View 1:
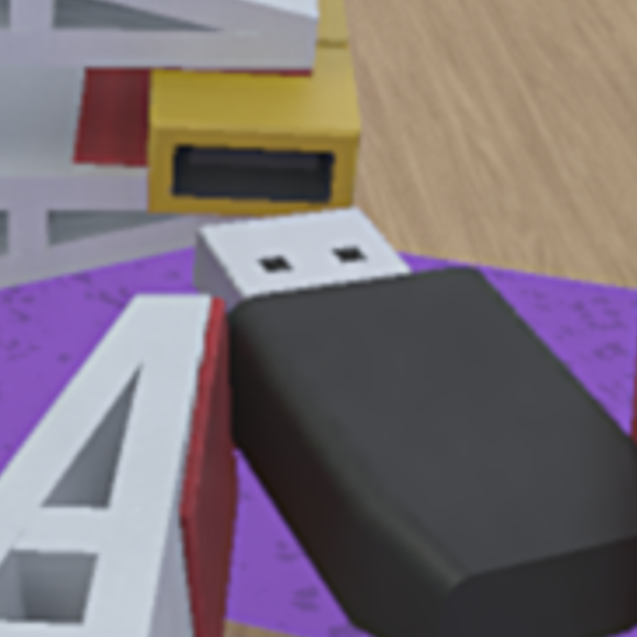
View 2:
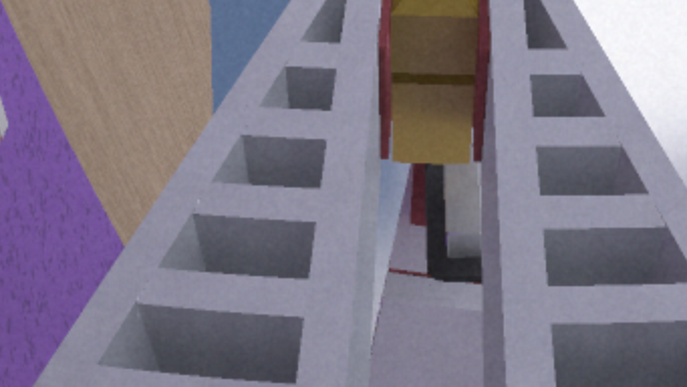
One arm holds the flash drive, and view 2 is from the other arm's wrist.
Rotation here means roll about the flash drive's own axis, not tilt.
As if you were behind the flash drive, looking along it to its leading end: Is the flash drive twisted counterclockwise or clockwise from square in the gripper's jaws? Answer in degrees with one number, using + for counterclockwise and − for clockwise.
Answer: -9
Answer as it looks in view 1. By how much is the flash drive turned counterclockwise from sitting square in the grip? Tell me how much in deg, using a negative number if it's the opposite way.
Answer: -9
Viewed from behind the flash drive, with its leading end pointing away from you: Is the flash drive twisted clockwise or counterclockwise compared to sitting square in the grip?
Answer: clockwise
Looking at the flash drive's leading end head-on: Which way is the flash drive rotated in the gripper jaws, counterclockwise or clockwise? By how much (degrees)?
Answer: counterclockwise, 9°
